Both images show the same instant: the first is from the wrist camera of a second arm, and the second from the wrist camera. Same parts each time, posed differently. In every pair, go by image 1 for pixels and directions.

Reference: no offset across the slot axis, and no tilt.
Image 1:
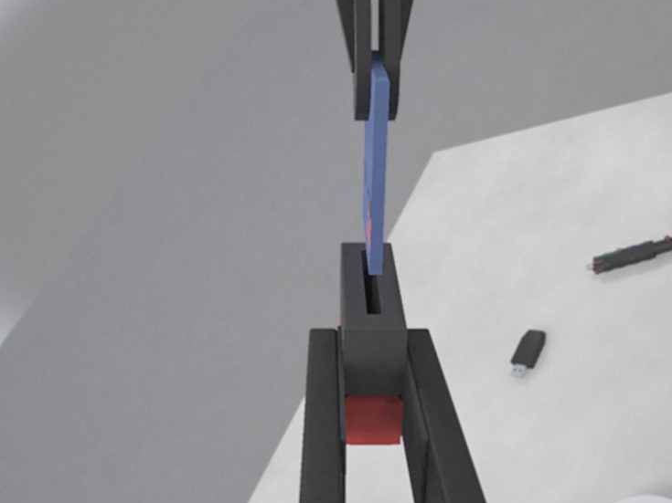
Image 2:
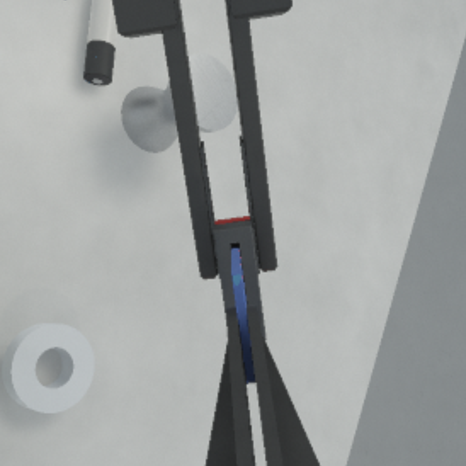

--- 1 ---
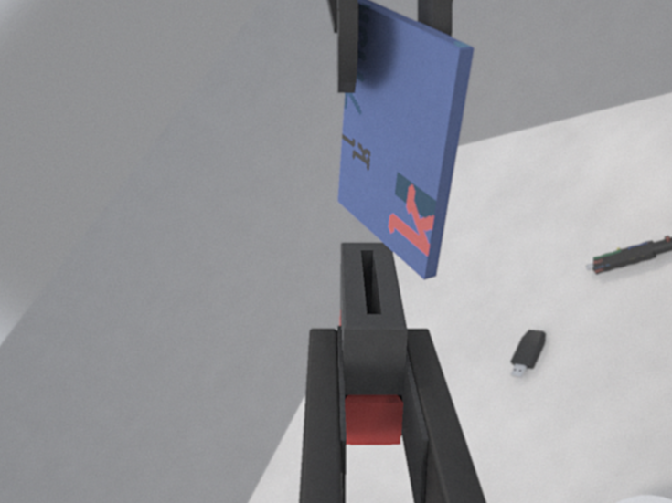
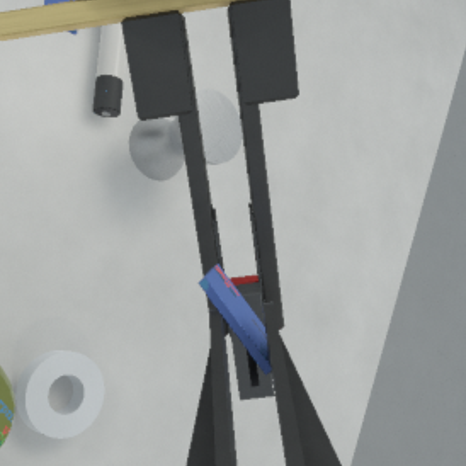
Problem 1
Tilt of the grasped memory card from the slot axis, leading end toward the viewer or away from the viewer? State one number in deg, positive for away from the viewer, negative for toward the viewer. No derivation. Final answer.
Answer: 6
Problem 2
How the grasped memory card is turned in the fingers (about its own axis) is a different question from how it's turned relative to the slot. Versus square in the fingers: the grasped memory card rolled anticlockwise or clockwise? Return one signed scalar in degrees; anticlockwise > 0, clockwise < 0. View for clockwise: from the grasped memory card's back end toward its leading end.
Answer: 29
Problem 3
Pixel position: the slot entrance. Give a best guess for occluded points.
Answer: [370, 279]
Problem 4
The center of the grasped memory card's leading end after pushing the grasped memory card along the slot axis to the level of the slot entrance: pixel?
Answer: [379, 335]
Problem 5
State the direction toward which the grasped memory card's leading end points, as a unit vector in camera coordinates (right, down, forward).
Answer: [-0.05, 0.84, 0.54]

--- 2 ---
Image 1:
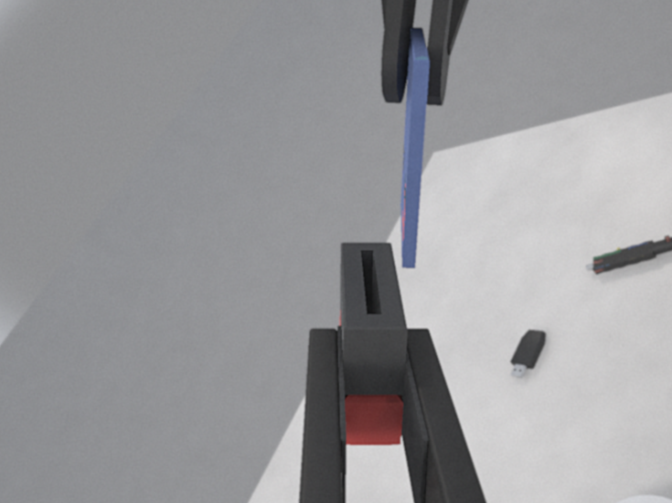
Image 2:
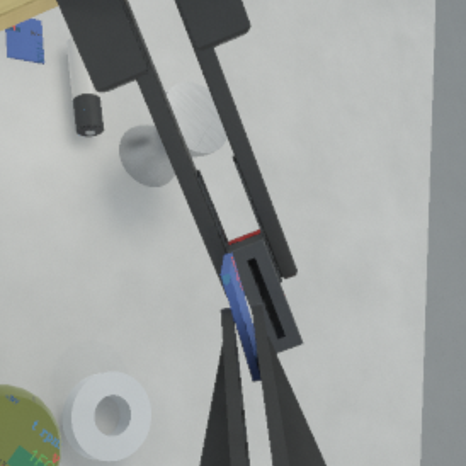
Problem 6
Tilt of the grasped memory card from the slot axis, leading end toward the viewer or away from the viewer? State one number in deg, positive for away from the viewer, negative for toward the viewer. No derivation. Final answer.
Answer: 1
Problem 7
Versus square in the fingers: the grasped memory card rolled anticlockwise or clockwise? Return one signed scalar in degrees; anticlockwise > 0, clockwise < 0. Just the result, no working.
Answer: 9
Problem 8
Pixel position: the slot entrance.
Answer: [370, 279]
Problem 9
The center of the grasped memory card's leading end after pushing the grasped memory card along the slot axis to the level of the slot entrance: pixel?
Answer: [403, 294]
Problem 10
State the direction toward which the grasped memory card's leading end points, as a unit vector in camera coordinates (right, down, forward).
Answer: [0.00, 0.88, 0.47]
